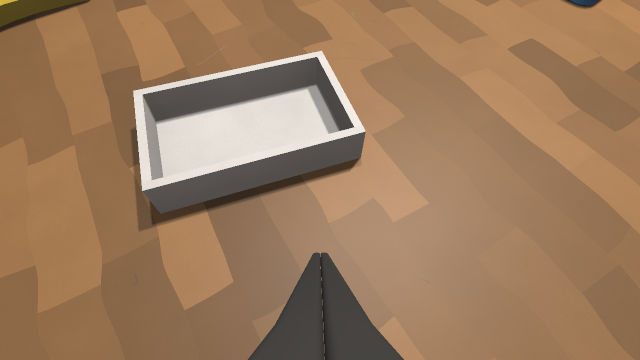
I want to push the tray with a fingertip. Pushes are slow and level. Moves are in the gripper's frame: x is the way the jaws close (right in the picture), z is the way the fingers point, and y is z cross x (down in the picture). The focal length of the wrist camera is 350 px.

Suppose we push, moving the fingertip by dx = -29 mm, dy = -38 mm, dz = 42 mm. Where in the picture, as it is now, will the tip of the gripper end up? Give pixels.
[256, 141]

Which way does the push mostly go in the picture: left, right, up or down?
up

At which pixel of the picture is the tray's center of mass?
[249, 128]

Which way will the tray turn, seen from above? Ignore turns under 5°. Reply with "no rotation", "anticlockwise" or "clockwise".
no rotation
